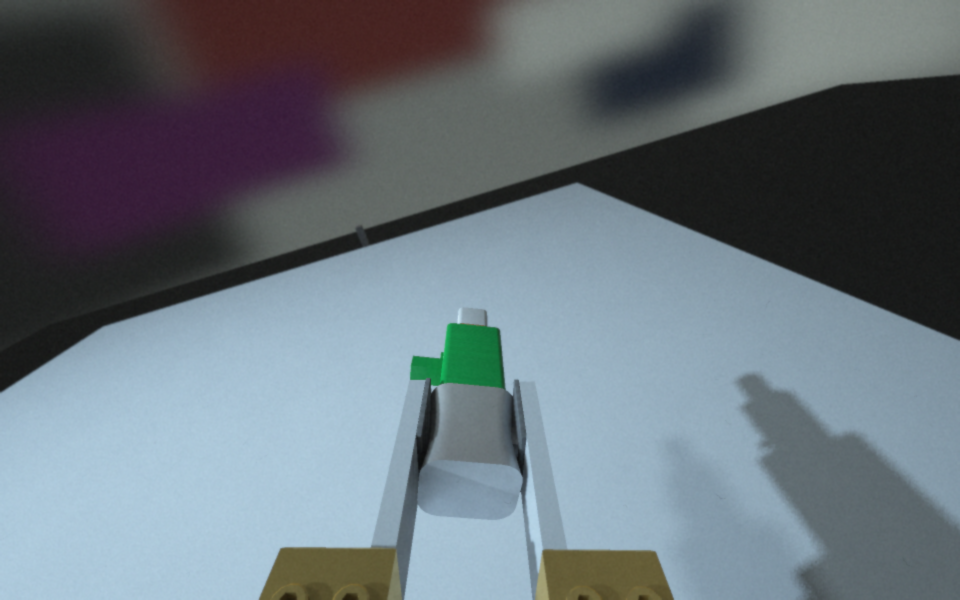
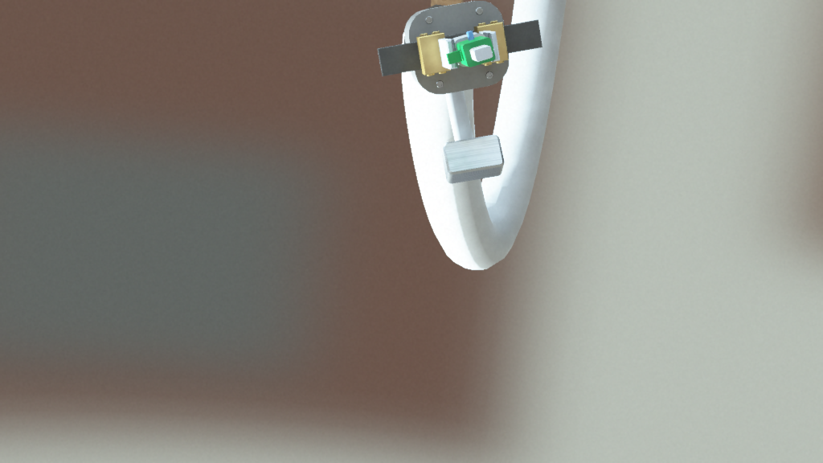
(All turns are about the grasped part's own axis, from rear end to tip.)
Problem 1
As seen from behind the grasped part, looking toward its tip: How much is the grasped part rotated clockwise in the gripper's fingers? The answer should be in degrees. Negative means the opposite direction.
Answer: 6
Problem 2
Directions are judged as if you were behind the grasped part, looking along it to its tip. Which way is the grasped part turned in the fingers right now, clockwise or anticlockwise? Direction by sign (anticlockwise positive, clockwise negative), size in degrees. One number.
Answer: -6
